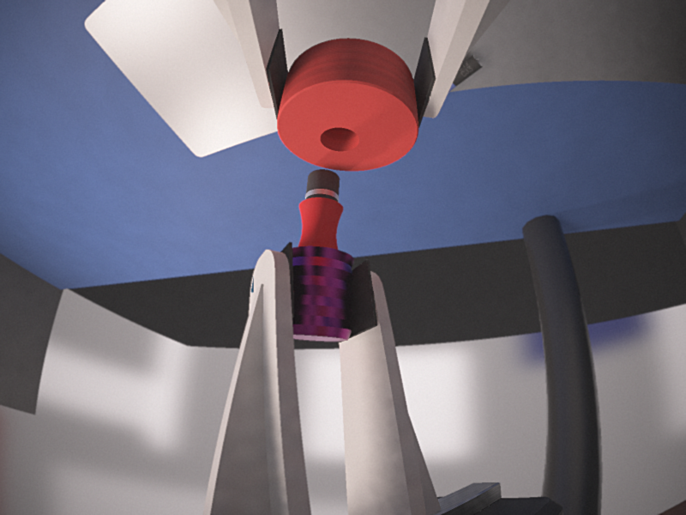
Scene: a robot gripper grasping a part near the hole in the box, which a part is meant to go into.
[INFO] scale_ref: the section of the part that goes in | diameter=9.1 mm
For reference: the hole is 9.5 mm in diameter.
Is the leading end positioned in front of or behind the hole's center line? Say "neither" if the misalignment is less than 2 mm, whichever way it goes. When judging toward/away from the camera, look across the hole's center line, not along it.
behind
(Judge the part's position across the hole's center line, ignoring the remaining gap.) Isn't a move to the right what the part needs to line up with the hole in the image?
Yes
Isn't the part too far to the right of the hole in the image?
No
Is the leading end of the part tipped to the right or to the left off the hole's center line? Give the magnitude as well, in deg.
0°
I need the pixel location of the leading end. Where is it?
(323, 177)
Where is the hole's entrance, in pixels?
(339, 139)
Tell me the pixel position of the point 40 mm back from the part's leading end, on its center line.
(313, 320)
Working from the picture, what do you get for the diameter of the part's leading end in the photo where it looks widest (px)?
30 px
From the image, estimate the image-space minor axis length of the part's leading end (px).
16 px
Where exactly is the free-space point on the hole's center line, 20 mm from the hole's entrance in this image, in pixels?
(334, 213)
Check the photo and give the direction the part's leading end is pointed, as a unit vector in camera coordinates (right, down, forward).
[0.05, -0.95, 0.31]
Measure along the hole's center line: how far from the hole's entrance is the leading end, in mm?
1 mm
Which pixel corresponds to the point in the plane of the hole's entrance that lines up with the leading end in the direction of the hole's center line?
(324, 173)
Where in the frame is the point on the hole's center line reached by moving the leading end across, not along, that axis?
(339, 144)
